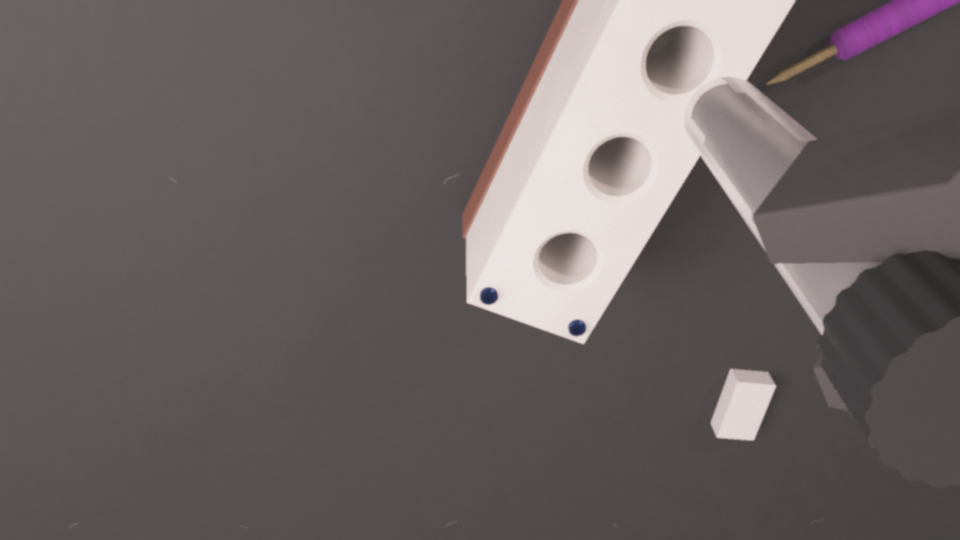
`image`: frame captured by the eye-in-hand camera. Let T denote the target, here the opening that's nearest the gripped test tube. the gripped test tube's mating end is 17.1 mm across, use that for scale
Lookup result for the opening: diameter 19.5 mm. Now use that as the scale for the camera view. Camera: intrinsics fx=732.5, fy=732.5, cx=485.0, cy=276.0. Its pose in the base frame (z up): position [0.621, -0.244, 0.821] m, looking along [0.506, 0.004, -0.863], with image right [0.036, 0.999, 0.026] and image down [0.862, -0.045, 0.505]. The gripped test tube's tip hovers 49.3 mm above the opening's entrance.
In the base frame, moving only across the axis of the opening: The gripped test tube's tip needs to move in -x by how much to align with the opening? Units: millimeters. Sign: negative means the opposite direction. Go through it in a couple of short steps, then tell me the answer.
Move right ≈ 3.7 mm, along [0.04, 1.00, 0.00]
Move down in the image ≈ 0.9 mm, along [1.00, -0.04, 0.00]
x: 3.7 × 0.04 + 0.9 × 1.0 = 1.0 mm
Final answer: -1.0
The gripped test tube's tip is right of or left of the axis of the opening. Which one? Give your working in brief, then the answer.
Tip at (722, 114), opening at (681, 62)
Gap along the axis ≈ 49.3 mm
Pushed straight in, it lands at (668, 59)
Its miss has a component of 13.2 px left
Scale that way ≈ 3.54 px/mm
Offset = 13.2 / 3.54 = 3.7 mm
Final answer: Left
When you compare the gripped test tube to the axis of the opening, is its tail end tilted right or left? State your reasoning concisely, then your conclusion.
Tip at (722, 114)
50 mm back along its center line: (795, 196)
If it were straight, that would be at (815, 210)
The difference has a component of 23.1 px left
At about 6.08 px/mm, that's 23.1 / 6.08 = 3.8 mm
Its tail end leans asin(3.8 / 50) = 4° that way, so its tip points right
Final answer: Left
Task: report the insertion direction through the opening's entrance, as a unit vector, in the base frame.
[0.00, 0.00, -1.00]
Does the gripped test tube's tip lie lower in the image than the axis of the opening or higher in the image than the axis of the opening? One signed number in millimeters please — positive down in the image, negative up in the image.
-0.9
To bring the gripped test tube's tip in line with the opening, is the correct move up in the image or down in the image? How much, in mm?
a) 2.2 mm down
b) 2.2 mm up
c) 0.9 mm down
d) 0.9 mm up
c
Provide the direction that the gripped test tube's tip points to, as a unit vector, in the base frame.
[0.05, 0.07, -1.00]
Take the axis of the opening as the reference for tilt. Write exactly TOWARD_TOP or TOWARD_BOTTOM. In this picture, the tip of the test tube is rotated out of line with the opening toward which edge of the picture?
TOWARD_BOTTOM
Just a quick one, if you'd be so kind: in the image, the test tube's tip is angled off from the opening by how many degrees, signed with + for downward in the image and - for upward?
+3°
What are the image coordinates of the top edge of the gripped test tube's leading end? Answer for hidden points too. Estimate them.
(727, 79)
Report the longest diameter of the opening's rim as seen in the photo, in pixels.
74 px
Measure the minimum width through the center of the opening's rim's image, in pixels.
64 px
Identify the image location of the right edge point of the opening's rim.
(715, 62)
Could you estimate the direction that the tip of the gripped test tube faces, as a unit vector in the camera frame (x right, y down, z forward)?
[0.05, -0.46, 0.89]
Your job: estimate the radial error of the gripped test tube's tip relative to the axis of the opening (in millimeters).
3.8 mm
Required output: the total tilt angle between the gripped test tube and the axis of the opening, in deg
5°
